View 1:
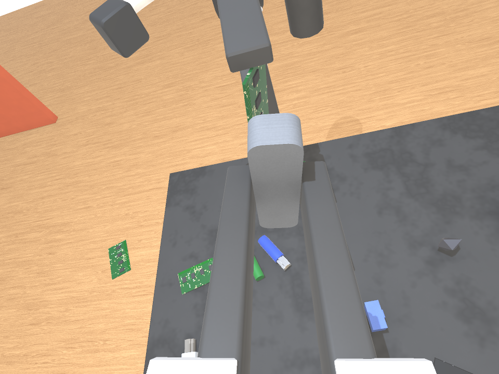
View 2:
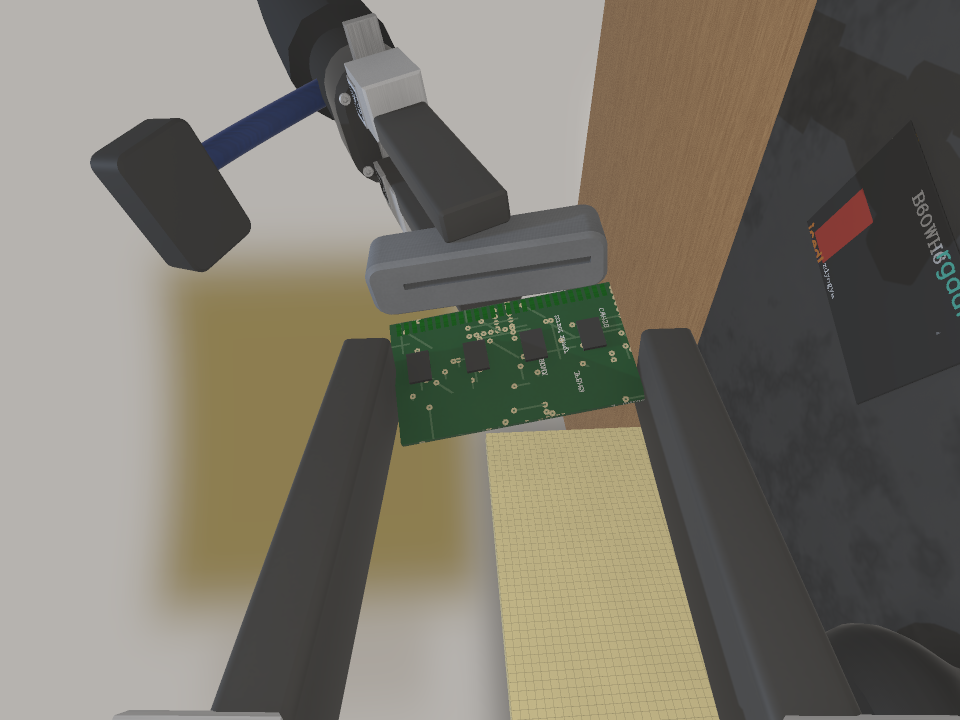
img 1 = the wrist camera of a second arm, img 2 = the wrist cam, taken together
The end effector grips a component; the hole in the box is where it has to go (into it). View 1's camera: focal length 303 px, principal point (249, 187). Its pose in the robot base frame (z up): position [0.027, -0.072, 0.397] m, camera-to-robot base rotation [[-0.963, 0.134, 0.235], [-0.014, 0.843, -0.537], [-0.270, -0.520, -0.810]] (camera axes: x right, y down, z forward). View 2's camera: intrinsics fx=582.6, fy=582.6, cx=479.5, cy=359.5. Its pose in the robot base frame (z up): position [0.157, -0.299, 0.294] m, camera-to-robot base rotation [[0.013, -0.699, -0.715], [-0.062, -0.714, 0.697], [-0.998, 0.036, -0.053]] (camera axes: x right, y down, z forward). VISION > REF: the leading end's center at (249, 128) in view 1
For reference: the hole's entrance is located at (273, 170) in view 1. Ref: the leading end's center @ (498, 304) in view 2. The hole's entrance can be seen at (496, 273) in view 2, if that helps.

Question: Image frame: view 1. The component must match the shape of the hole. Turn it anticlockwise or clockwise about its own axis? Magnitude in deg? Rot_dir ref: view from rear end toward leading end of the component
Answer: 1 degree anticlockwise

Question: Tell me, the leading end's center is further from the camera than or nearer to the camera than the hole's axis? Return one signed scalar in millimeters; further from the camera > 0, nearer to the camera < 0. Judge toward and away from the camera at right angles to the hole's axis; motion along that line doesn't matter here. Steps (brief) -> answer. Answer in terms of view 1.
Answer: View 1: leading end at (249, 128), hole at (273, 170)
View 2: leading end at (498, 304), hole at (496, 273)
Let g be the gap along the axis, d the offset away from view 1's camera, and s the offset to the right in view 1
s ≈ -11.7 mm
In view 1 it looks 23.0 mm out along the axis: 0.83 g - 0.56 d - 0.03 s = 23.0
In view 2 it looks 0.0 mm across the axis (right is positive): 0.99 d + 0.13 s = 0.0
Solving: g = 28.3 mm, d = 1.5 mm
So: +1.5

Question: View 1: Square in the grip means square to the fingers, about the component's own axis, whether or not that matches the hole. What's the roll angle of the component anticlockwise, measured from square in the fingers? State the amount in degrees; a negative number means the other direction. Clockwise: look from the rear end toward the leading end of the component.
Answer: +3

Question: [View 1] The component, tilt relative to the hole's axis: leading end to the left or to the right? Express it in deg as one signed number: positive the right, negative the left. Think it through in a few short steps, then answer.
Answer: Leading end at (249, 128)
30 mm back along its center line: (264, 93)
If it were straight, that would be at (250, 90)
The difference has a component of 14.7 px to the right
At about 1.69 px/mm, that's 14.7 / 1.69 = 8.7 mm
Its rear end leans asin(8.7 / 30) = 17° that way, so its leading end points to the left
So: -17

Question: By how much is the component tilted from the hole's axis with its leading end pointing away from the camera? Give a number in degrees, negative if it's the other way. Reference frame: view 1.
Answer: -4
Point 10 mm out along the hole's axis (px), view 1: (272, 153)
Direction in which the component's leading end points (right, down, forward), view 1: [-0.30, 0.79, -0.53]
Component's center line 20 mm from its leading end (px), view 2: (513, 374)
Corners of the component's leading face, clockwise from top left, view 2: (392, 324), (605, 281), (605, 285), (393, 327)
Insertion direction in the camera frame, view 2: [-0.03, -0.71, 0.70]
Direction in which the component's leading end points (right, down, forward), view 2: [-0.16, -0.87, 0.47]
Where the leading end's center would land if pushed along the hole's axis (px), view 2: (493, 240)
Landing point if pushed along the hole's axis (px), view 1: (249, 172)

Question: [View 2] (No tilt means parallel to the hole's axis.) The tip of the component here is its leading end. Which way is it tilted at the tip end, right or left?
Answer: left

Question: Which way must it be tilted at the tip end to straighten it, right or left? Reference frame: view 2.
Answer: right
